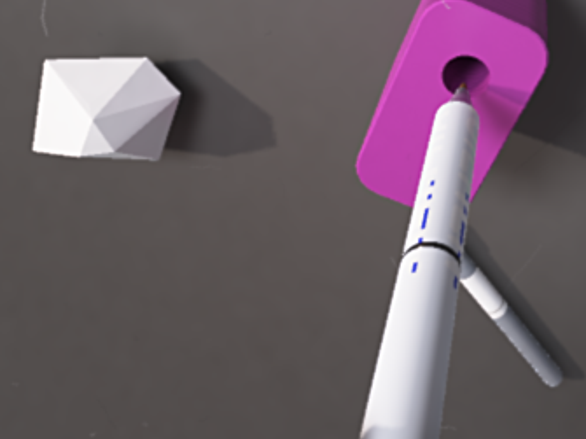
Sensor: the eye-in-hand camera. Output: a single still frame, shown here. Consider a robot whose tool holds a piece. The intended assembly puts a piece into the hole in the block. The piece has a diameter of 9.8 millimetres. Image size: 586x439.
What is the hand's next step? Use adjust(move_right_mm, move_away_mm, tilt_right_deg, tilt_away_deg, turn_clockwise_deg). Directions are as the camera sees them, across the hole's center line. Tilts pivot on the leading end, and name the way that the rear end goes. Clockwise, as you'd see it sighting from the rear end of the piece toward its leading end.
adjust(0.1, -0.7, 0, 0, 0)
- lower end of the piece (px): (464,84)
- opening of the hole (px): (466,77)
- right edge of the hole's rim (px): (490,81)
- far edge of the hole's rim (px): (462,97)
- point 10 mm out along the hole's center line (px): (462,97)
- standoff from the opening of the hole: 2.6 mm
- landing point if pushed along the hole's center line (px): (465,79)
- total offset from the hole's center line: 0.7 mm
